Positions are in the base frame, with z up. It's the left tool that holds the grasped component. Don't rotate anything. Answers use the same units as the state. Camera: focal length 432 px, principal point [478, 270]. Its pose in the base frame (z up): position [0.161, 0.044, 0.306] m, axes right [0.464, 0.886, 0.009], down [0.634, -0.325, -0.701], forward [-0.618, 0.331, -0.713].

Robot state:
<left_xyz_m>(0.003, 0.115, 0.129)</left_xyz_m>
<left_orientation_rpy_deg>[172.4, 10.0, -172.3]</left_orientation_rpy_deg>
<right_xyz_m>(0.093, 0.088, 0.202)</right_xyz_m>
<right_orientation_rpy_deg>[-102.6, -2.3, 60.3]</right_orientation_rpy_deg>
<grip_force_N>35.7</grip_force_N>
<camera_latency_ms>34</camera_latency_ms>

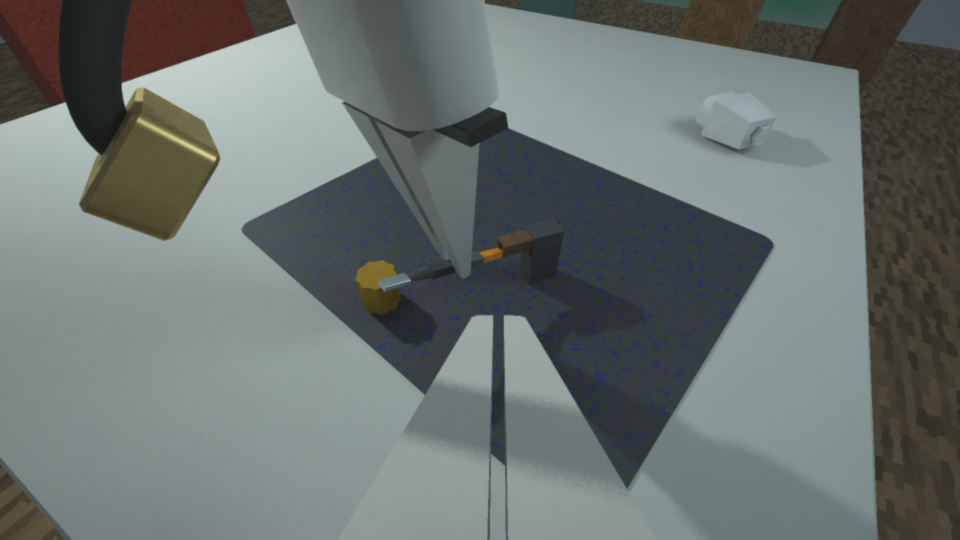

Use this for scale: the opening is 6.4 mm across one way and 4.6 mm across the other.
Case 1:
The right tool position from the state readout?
(0.093, 0.088, 0.202)
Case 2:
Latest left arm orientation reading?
[172.4, 10.0, -172.3]
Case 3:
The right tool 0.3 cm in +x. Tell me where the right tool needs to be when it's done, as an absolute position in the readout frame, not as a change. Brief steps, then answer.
Now at (0.093, 0.088, 0.202)
Move by (0.003, 0.000, 0.000)
x: 0.093 + 0.003 = 0.096
y: 0.088 + 0.000 = 0.088
z: 0.202 + 0.000 = 0.202
Answer: (0.096, 0.088, 0.202)
